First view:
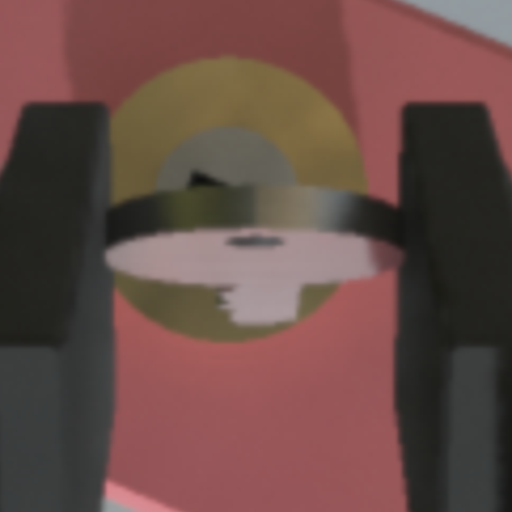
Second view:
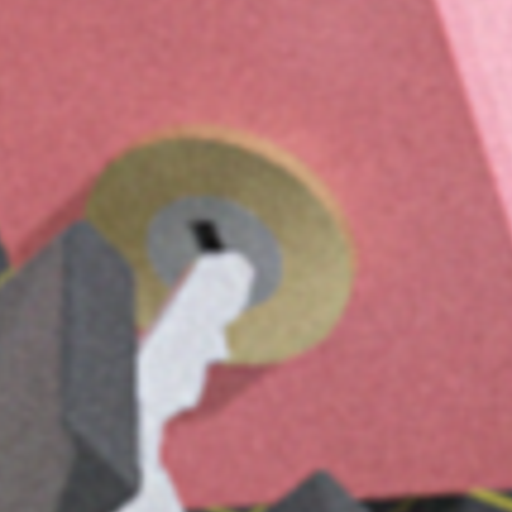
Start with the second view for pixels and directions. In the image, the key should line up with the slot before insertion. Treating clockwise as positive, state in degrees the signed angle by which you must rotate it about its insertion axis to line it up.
+23°
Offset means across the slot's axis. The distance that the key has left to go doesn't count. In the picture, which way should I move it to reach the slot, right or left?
left
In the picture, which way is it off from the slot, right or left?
right
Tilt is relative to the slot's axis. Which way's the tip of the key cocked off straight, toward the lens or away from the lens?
Toward
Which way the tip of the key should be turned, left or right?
It should be turned to the left.
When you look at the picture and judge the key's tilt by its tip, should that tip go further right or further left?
The tip should go further left.
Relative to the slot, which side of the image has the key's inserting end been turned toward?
Right
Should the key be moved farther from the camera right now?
Yes
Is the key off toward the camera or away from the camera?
toward the camera
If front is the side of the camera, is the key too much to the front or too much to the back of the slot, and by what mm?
Too much to the front, 9.8 mm.
